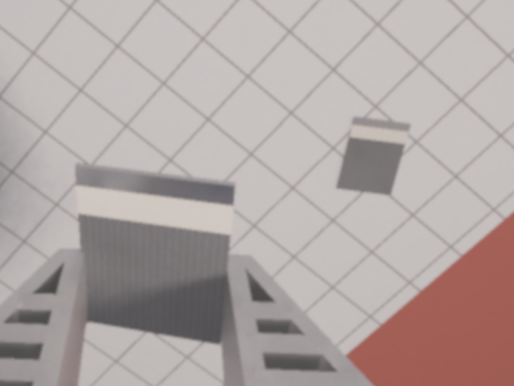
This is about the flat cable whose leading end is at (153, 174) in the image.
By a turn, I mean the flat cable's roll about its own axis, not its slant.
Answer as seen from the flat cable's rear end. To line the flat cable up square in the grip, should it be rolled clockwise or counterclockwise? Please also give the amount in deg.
Clockwise, 9 degrees
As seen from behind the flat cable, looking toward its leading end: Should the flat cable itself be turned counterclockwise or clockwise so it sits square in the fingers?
Clockwise
